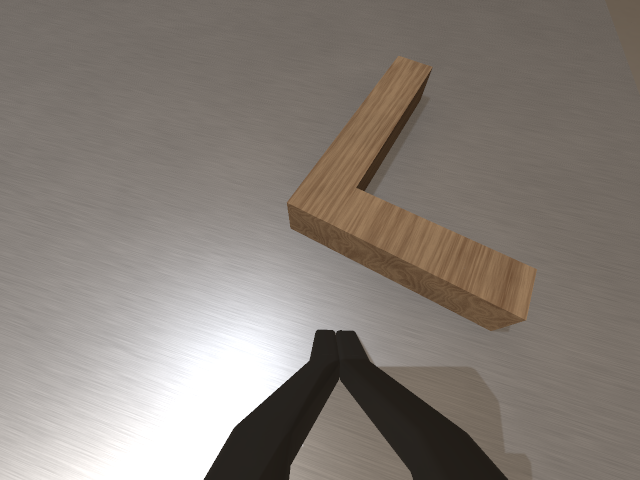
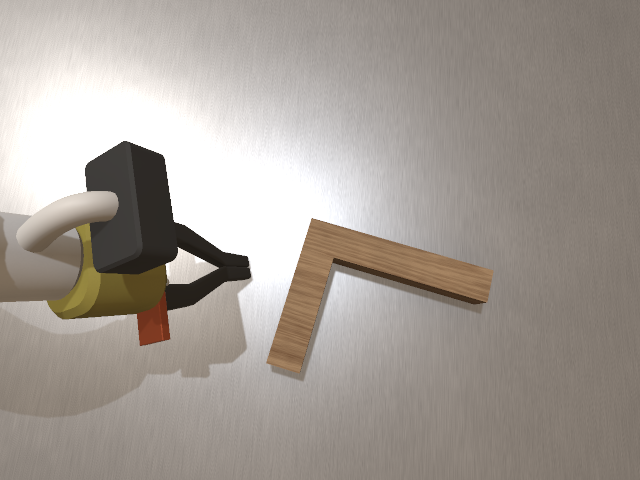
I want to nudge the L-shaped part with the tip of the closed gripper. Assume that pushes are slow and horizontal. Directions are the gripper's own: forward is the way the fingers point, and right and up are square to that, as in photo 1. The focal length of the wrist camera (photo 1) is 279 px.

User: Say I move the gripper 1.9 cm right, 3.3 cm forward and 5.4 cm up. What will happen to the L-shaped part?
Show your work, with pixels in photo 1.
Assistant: The push goes from (335, 339) to (368, 228).
In photo 1, it goes mostly up.
The center of mass is at (385, 178). Projected to the push's height, it's at (382, 186).
The push's line passes through the center of mass.
Pushing up, through the center of mass, slides it with almost no turn.
Answer: It slides along with almost no turn.
